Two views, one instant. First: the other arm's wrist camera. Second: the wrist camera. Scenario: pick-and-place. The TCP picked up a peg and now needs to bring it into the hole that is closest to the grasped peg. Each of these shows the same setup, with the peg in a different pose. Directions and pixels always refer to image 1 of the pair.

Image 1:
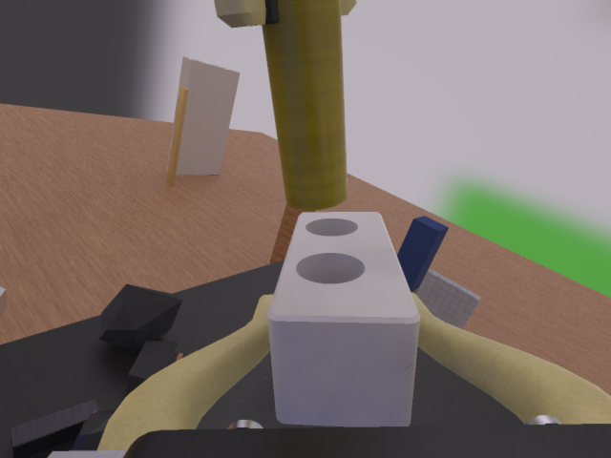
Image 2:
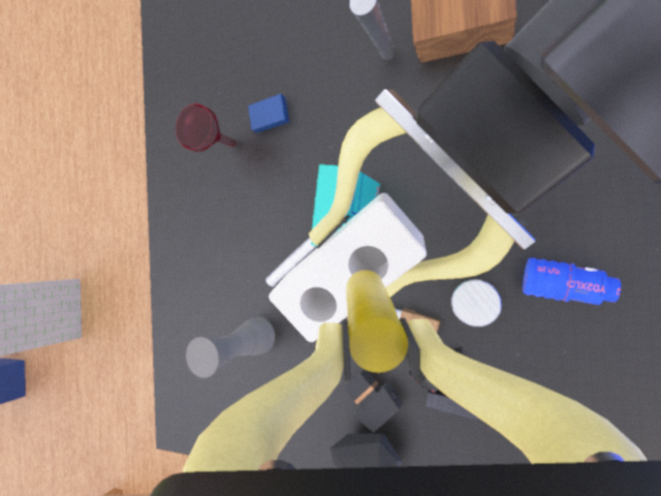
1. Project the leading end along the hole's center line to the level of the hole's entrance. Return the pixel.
(318, 263)
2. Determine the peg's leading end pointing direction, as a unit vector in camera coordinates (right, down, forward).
[0.09, 0.86, 0.51]

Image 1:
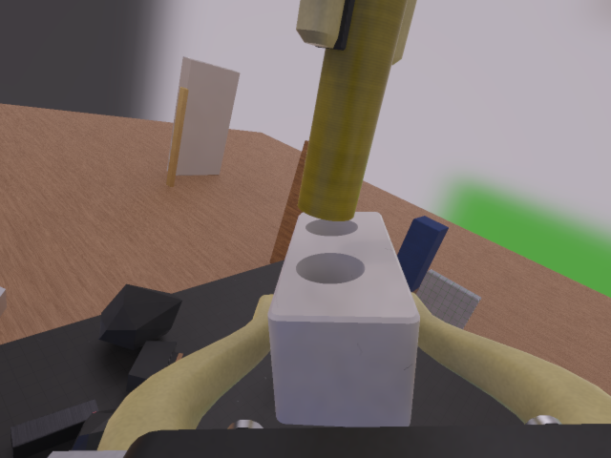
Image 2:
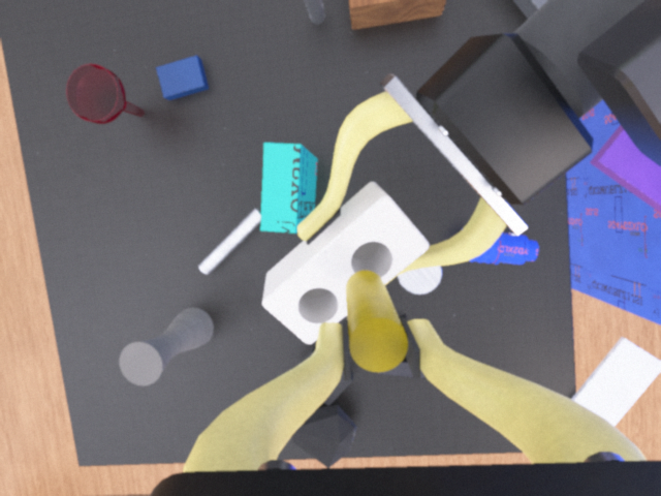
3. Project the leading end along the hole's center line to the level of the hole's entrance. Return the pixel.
(326, 254)
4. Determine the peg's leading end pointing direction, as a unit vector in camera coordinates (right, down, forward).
[-0.17, 0.90, 0.39]
